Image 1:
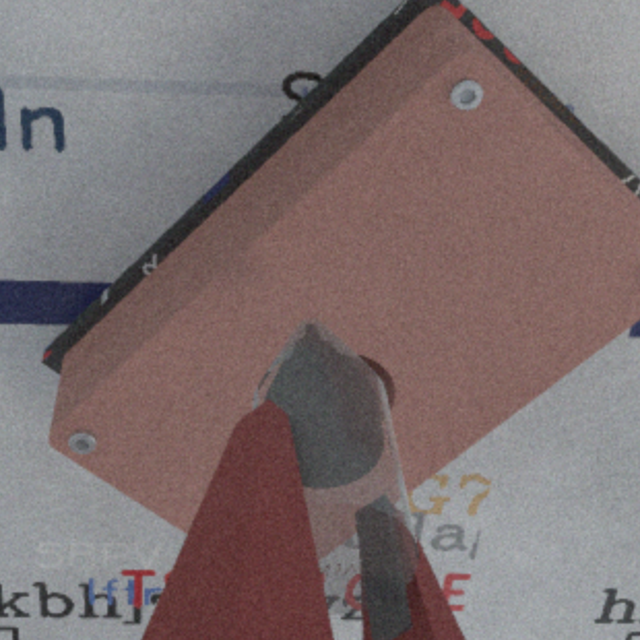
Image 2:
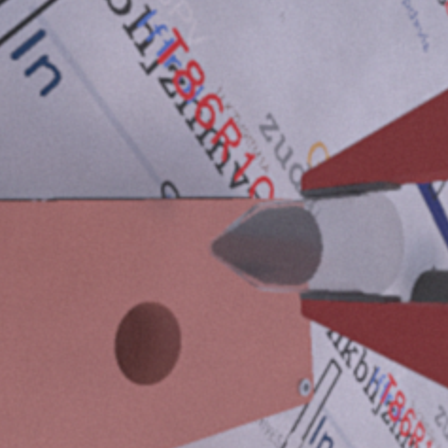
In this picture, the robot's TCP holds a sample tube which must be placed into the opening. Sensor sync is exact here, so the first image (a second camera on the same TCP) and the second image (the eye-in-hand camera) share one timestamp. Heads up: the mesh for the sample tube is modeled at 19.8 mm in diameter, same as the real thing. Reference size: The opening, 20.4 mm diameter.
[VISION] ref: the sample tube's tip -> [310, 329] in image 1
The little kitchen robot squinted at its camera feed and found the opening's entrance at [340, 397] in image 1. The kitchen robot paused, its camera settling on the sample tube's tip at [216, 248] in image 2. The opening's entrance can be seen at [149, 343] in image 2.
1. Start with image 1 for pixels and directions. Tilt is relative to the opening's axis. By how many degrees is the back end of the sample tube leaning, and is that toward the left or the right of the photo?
2°, toward the left.
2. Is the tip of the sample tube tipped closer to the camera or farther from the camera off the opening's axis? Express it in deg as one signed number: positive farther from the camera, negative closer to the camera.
-1
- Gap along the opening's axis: 12 mm
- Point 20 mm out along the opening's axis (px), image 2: [205, 350]
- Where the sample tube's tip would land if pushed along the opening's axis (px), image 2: [183, 249]
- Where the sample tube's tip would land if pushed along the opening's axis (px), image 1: [304, 288]
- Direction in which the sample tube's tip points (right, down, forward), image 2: [-0.67, 0.00, 0.74]
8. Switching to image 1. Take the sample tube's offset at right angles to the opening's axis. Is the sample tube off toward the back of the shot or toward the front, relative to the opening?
Toward the front
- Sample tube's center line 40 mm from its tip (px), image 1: [333, 522]
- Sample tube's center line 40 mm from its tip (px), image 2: [349, 243]
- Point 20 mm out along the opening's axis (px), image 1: [355, 475]
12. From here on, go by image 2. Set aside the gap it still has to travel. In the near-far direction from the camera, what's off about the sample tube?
It's too far from the camera.
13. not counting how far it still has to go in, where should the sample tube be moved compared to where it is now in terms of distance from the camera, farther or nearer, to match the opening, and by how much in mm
nearer, 9 mm
